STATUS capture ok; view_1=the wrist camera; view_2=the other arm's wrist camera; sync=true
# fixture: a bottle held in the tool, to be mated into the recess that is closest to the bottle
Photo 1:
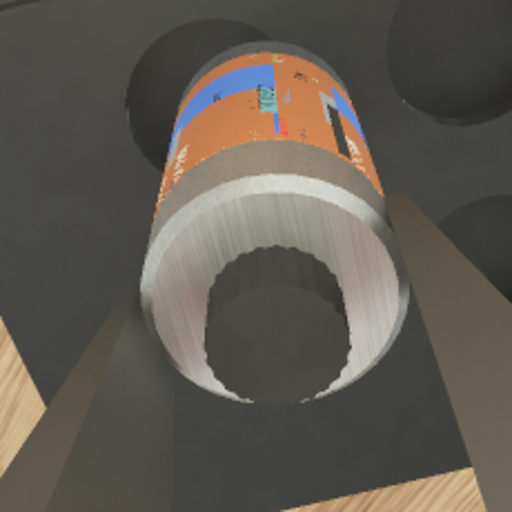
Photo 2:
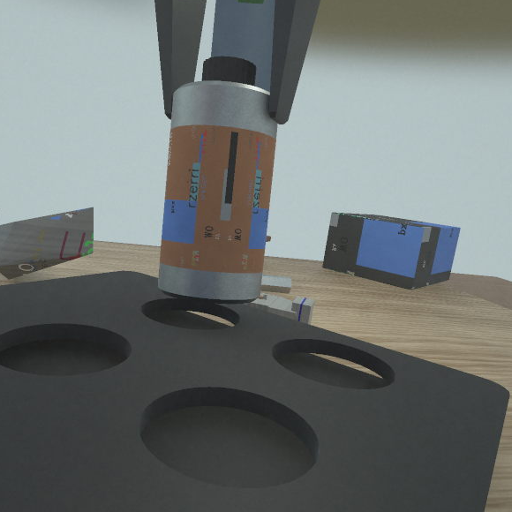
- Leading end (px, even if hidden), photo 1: (265, 128)
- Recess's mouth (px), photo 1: (214, 108)
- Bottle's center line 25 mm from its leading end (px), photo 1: (267, 167)
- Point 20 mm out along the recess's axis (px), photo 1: (219, 138)
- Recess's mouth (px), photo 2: (191, 312)
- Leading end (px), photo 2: (208, 294)
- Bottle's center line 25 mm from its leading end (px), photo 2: (214, 236)
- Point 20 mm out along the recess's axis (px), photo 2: (196, 269)
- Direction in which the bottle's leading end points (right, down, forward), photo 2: [-0.09, 0.99, 0.09]
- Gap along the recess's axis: 11.7 mm
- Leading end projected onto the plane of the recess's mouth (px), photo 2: (205, 320)
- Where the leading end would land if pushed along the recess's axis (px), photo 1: (260, 111)

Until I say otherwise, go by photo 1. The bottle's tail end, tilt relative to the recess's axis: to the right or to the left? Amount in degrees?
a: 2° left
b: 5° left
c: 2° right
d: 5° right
b

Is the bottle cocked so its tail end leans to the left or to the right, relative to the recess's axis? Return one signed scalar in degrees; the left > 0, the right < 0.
+5

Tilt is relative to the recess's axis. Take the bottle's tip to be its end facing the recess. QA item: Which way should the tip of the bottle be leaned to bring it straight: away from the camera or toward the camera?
The tip should be leaned 3° toward the camera.

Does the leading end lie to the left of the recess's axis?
No

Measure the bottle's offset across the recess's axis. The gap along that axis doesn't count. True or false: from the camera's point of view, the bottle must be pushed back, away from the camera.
False

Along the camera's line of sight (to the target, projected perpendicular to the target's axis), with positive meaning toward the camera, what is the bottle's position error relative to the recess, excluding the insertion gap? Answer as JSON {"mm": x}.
{"mm": -3.7}
